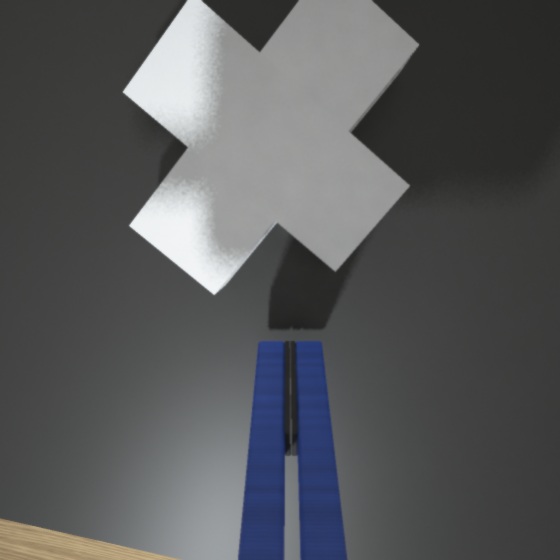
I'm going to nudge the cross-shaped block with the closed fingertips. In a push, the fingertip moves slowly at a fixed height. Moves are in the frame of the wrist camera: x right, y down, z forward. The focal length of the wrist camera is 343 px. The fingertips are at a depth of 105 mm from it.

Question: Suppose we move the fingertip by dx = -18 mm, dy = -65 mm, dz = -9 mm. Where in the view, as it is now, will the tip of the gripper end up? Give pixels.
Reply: [227, 126]

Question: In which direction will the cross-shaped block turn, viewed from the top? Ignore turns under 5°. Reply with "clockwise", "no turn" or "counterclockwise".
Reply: clockwise

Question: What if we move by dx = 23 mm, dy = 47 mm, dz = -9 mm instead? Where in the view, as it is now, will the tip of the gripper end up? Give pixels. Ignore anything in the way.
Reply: [372, 525]

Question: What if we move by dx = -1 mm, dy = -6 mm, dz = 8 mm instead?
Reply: [287, 327]
